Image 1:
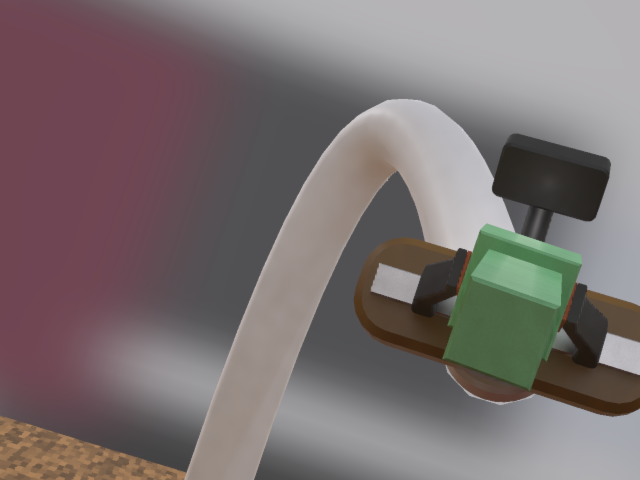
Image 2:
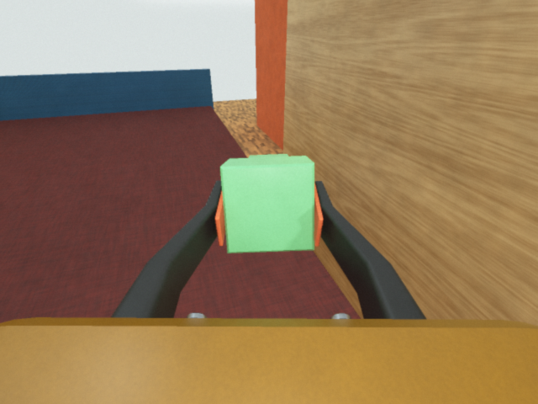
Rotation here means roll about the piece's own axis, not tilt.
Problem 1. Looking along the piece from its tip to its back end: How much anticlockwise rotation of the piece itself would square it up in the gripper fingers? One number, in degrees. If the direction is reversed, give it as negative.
3

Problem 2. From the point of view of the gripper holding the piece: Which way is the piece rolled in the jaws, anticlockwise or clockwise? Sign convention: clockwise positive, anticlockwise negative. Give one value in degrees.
-3

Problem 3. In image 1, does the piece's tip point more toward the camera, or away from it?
Toward
